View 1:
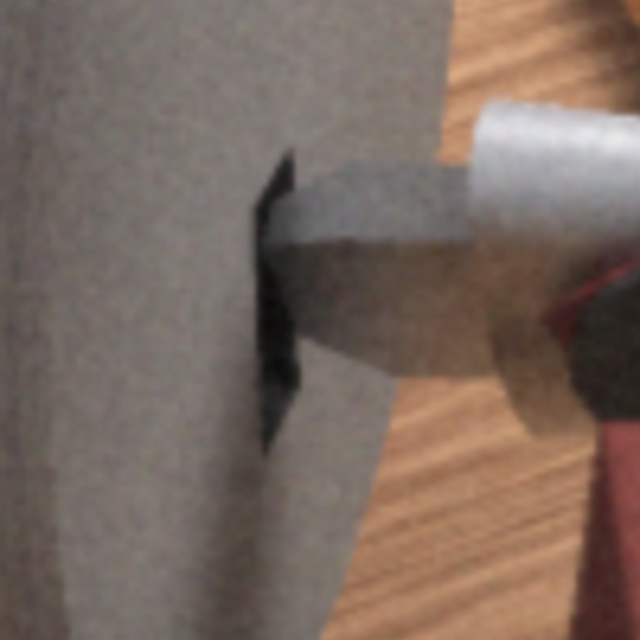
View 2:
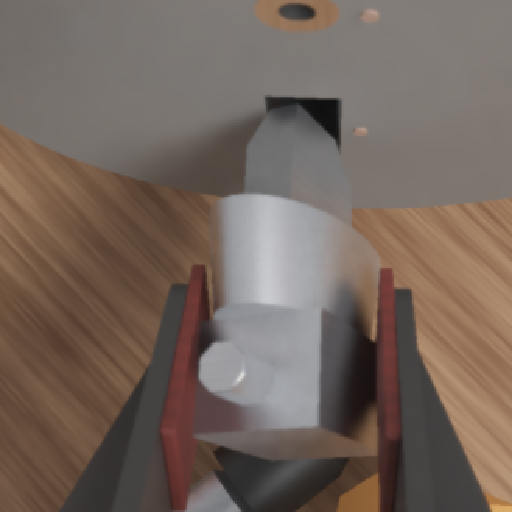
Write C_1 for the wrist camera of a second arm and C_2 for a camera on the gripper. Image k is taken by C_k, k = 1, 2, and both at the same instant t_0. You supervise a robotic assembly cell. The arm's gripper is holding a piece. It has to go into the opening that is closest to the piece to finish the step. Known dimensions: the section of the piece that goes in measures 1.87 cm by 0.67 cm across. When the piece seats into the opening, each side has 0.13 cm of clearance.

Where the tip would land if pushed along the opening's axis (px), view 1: [275, 268]
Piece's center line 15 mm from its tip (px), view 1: [482, 274]

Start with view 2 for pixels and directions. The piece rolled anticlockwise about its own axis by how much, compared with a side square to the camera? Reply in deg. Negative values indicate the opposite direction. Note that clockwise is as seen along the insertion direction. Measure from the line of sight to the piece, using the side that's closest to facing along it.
28
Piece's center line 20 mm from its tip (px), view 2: [299, 259]

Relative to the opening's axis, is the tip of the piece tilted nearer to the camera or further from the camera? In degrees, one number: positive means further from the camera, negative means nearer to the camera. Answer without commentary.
6

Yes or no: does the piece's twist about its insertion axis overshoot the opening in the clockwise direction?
No

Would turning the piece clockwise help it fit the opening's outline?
Yes.
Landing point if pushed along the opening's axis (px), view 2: [303, 120]
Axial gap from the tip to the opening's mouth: 1 mm
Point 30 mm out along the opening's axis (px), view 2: [295, 335]
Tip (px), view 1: [286, 269]

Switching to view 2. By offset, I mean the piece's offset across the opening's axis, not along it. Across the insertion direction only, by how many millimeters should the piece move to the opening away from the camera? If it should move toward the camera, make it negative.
+3 mm
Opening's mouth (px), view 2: [305, 128]
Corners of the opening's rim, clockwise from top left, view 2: [268, 97], [338, 100], [336, 155], [276, 153]

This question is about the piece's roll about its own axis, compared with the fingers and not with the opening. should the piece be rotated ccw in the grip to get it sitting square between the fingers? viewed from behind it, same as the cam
no

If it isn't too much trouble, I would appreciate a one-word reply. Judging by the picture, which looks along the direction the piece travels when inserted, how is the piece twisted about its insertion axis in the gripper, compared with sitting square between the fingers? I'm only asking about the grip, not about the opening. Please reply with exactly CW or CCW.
CCW
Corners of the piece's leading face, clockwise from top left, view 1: [272, 200], [309, 289], [299, 336], [261, 248]
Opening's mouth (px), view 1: [276, 303]
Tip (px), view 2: [303, 125]
